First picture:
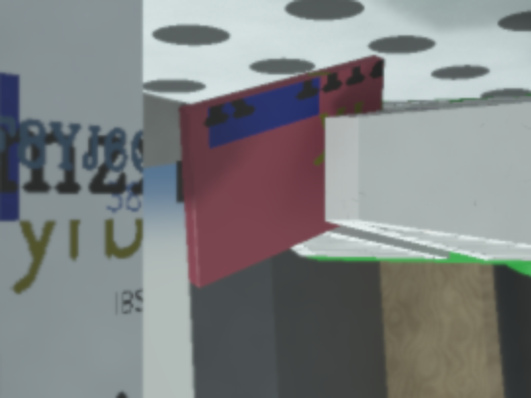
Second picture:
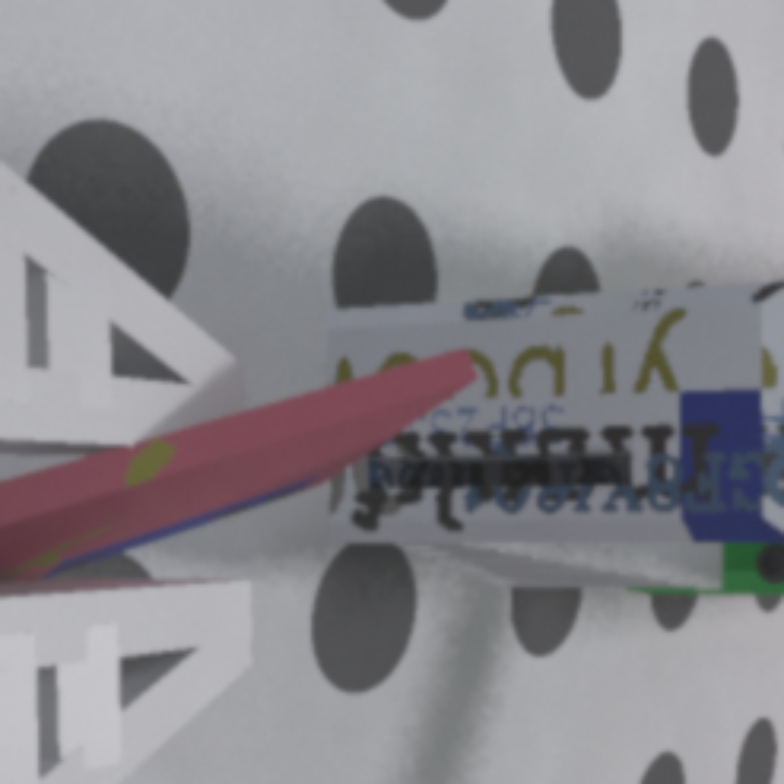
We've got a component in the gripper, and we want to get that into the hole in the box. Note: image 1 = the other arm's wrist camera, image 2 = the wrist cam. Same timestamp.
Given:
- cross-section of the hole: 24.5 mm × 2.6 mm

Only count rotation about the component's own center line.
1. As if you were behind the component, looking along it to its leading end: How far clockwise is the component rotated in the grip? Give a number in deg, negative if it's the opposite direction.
-16

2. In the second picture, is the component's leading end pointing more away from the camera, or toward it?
away
